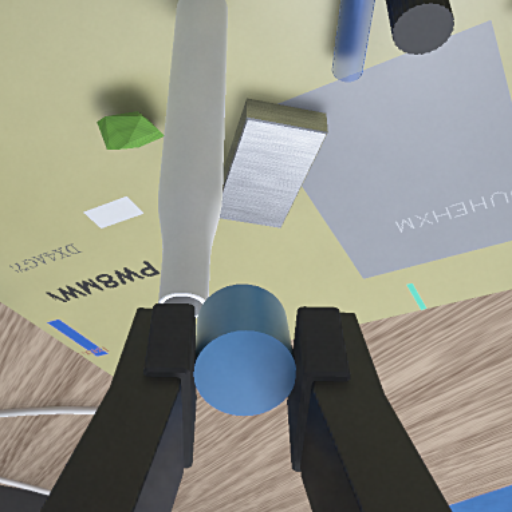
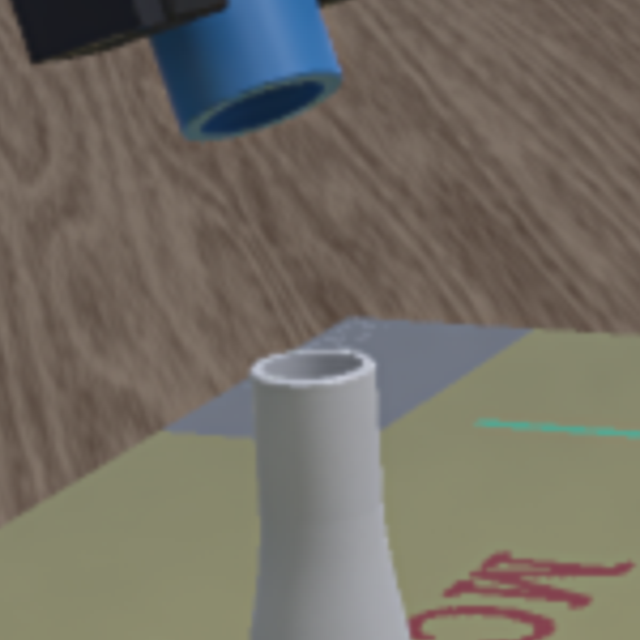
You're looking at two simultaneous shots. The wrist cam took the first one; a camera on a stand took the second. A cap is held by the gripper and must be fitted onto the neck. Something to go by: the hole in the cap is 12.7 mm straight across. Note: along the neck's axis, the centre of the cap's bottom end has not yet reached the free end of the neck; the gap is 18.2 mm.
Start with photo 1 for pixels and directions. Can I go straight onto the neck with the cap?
Not yet. Tilt the cap's back end 30° away from the camera, pivoting on its leading end. Shift the cap 12.1 mm left and 24.9 mm away from the camera. Then push it straight on.
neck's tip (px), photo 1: [183, 306]
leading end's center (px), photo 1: [241, 323]
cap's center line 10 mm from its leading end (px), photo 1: [243, 352]
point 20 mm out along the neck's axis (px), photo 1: [178, 386]
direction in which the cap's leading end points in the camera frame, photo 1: [0.01, -0.44, 0.90]
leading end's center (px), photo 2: [262, 108]
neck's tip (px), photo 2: [312, 365]
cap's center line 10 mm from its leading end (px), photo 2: [229, 12]
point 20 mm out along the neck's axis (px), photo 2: [299, 151]
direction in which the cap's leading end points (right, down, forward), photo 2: [0.32, 0.94, -0.09]
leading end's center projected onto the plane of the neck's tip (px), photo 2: [274, 292]
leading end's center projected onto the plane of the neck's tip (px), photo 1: [242, 244]
